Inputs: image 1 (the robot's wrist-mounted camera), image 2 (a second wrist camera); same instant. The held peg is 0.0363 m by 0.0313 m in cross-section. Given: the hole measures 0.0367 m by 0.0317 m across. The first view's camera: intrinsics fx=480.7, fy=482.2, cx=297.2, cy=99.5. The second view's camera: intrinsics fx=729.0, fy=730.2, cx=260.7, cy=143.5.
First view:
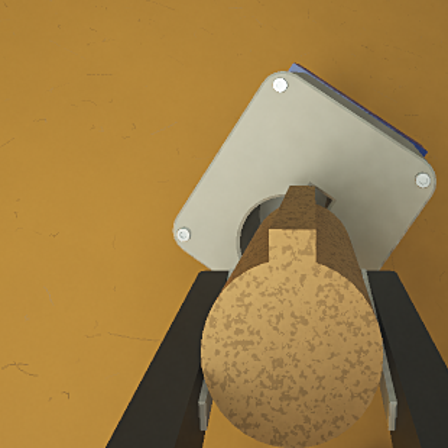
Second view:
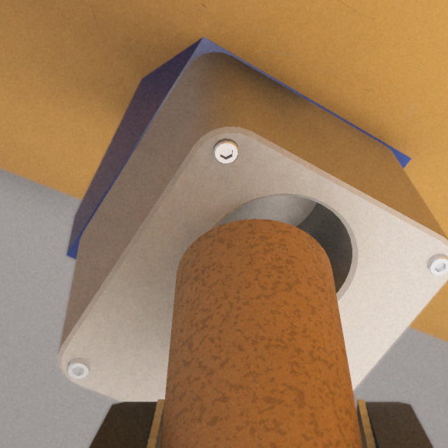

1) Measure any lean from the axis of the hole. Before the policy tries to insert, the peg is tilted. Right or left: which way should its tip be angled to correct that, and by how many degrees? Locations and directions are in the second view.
Left, 6 degrees
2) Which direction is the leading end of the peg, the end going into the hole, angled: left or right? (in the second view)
right
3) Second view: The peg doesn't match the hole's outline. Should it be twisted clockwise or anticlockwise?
clockwise
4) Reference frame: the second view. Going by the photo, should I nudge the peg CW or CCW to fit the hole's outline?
Nudge it 33° CW.
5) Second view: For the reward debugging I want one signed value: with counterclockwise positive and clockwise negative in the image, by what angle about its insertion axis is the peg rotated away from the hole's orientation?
33°
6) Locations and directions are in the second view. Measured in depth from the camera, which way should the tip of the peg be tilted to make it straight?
Away from the camera
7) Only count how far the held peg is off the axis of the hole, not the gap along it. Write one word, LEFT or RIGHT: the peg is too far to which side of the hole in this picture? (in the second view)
LEFT
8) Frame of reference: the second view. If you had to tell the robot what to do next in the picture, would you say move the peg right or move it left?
I'd say move it right.
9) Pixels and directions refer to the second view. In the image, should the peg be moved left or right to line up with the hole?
Right
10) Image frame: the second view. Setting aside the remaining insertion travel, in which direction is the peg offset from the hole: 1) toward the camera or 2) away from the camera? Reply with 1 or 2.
1
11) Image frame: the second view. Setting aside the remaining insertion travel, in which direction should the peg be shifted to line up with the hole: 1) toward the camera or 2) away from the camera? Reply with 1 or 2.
2
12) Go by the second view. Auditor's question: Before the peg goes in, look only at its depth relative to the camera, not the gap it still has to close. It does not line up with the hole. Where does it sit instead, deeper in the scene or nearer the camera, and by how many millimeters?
Nearer the camera, 1.2 mm
